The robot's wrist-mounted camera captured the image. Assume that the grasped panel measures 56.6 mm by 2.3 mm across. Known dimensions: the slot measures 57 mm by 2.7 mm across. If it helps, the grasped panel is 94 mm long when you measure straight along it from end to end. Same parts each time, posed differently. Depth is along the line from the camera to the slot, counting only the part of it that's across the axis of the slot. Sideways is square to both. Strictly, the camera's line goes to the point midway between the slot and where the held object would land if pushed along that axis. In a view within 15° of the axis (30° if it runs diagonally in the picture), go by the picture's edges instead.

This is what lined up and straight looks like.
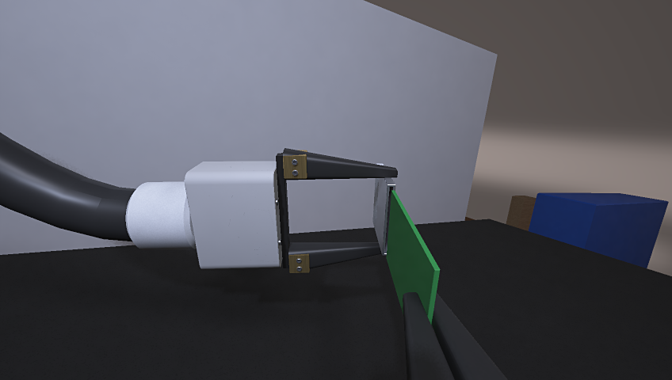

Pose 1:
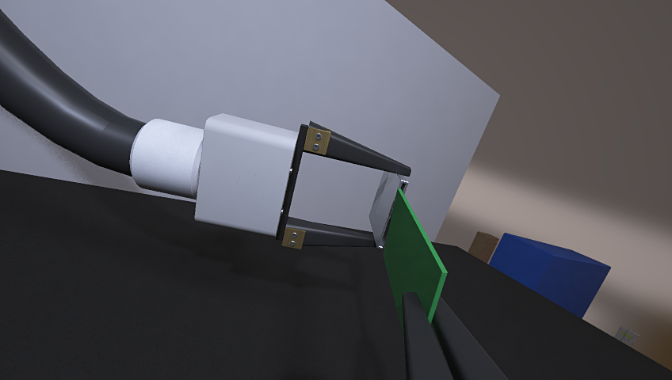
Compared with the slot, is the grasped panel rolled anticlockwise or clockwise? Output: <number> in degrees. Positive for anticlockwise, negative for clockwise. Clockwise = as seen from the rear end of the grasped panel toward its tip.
8

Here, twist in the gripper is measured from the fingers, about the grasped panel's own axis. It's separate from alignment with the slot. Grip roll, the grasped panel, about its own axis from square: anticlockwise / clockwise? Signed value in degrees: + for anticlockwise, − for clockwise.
-7

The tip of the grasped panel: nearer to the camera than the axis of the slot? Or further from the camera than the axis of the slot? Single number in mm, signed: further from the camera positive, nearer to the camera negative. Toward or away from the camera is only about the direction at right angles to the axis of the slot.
-1.5
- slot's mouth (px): (392, 216)
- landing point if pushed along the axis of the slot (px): (388, 216)
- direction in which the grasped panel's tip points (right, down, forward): [0.01, -0.37, 0.93]
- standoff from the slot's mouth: 12.3 mm

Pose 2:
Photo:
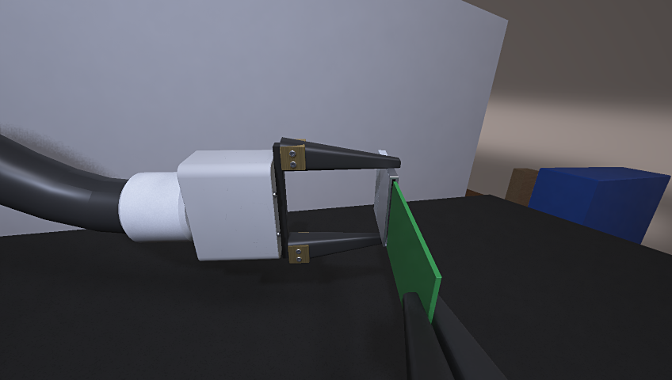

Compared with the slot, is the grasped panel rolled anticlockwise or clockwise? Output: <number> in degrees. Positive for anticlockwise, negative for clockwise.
0

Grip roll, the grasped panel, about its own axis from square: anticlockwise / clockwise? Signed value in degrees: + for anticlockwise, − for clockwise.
0

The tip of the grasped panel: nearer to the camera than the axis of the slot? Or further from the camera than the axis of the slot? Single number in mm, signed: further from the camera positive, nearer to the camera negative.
0.0
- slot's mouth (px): (390, 214)
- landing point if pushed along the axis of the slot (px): (390, 214)
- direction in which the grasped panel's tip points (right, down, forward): [0.00, -0.44, 0.90]
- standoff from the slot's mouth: 3.0 mm

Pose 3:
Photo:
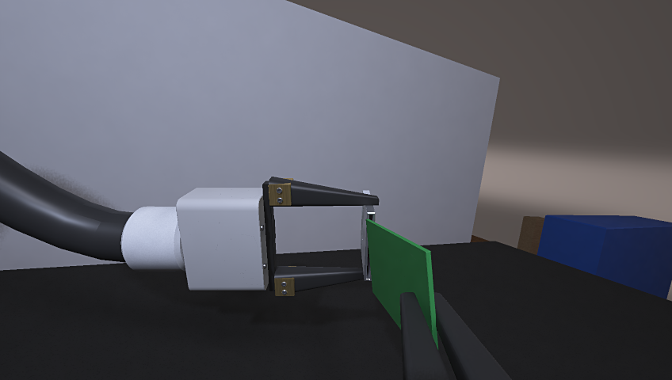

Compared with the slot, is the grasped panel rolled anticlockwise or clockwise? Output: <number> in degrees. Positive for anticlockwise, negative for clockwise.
5

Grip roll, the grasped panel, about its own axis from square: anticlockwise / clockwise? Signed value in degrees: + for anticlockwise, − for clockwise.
6

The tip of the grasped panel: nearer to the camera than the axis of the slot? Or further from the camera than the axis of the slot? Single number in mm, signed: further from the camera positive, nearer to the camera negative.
0.0
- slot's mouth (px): (369, 248)
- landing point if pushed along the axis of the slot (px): (369, 248)
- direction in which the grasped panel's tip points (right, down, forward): [-0.17, -0.05, 0.98]
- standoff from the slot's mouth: 11.7 mm

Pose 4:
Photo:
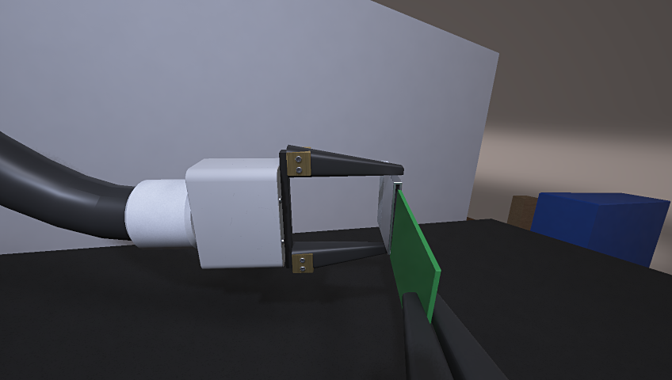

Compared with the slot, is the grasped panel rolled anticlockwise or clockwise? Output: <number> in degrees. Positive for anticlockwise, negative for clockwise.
-2

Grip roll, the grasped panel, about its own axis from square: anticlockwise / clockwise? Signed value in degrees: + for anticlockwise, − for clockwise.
-2

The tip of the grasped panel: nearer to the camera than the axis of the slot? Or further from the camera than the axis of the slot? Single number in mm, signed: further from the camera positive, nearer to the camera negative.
2.6
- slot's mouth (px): (394, 220)
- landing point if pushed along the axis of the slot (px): (394, 223)
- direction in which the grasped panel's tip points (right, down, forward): [0.04, -0.35, 0.94]
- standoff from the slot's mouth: 2.0 mm

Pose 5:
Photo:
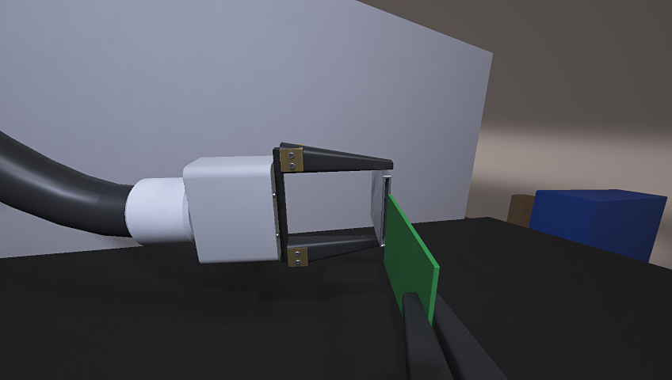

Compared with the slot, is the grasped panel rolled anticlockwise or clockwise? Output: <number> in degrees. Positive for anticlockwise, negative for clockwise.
-1

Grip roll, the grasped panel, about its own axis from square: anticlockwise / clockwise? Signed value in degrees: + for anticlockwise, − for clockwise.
0

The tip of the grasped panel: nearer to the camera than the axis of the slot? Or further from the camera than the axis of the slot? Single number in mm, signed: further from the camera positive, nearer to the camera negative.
8.0
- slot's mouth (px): (385, 213)
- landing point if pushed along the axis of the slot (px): (384, 223)
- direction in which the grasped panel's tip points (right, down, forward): [-0.03, -0.30, 0.95]
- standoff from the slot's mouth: 11.1 mm

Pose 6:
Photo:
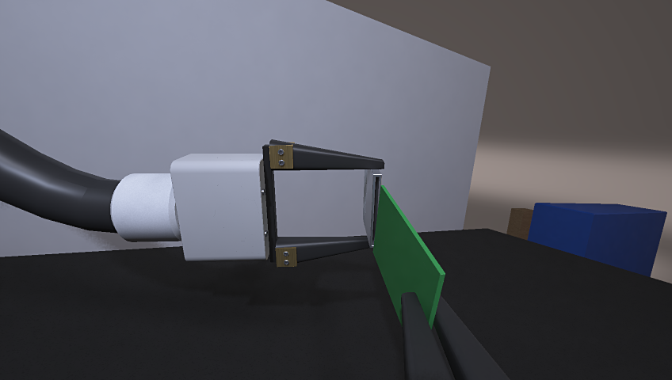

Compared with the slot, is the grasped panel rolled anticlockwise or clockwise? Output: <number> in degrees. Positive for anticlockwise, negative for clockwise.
-2

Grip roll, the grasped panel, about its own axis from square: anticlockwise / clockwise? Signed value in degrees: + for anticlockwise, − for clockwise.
-2

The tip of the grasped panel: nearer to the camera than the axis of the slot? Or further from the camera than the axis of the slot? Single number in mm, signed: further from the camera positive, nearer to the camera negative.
2.7
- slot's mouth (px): (375, 212)
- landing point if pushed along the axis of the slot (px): (376, 215)
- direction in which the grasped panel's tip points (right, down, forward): [-0.11, -0.40, 0.91]
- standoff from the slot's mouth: 8.7 mm

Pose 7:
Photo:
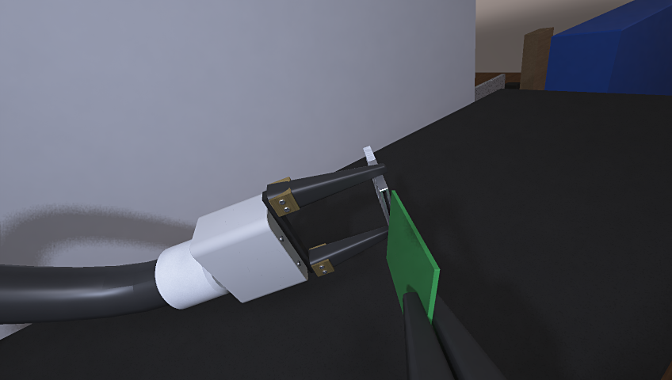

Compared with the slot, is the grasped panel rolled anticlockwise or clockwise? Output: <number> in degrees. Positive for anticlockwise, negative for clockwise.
-20

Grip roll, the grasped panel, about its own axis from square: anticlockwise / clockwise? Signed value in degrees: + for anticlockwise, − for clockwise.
0

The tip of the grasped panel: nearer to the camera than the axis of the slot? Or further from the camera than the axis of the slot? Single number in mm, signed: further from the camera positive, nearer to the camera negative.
-2.0
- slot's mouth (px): (391, 217)
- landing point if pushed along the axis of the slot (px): (387, 217)
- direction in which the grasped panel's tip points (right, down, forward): [0.00, -0.34, 0.94]
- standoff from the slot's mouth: 9.1 mm
